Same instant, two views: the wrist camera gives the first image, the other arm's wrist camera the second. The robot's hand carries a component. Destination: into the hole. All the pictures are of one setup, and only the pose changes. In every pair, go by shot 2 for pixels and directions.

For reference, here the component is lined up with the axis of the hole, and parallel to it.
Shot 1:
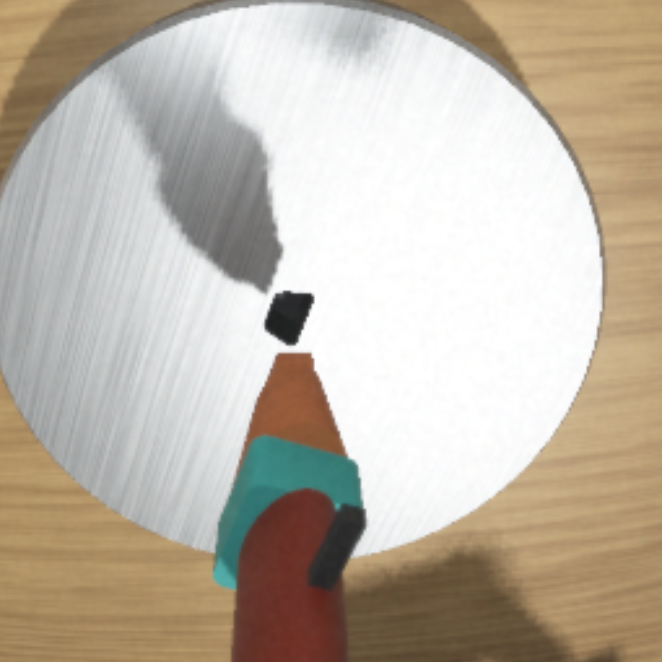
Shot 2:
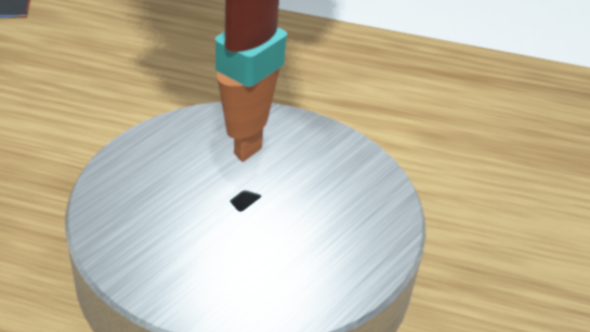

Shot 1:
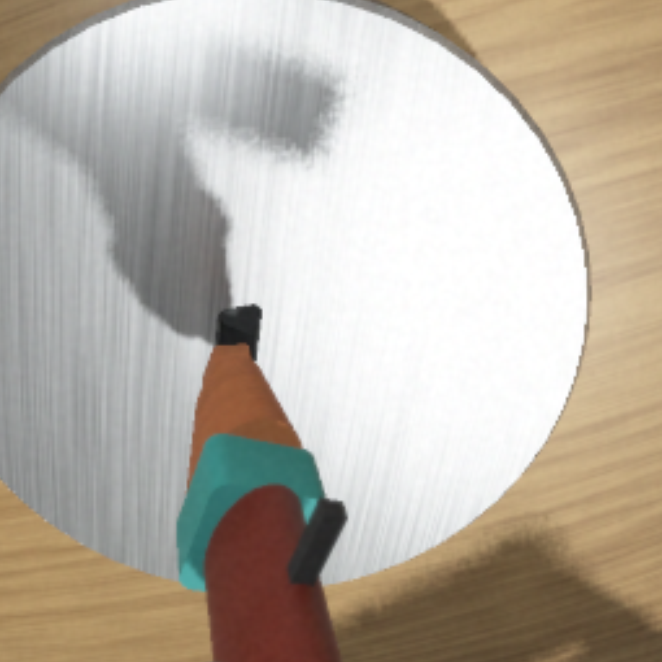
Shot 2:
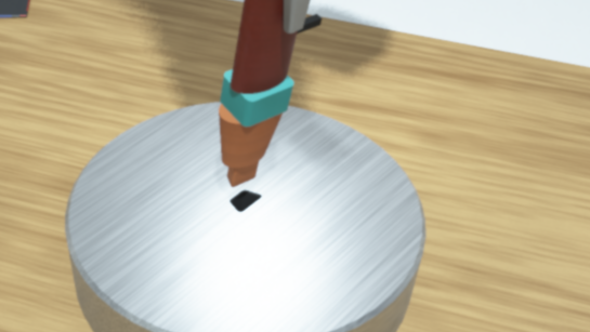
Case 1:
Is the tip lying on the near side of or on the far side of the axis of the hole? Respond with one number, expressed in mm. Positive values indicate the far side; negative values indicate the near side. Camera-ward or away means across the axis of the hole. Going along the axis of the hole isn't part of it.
0

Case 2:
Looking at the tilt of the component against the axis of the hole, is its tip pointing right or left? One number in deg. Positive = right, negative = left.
-6.5

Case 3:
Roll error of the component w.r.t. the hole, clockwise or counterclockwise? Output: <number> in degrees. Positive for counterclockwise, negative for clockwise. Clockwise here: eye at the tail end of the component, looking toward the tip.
-12.3
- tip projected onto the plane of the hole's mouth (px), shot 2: [238, 199]
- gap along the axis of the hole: 9 mm
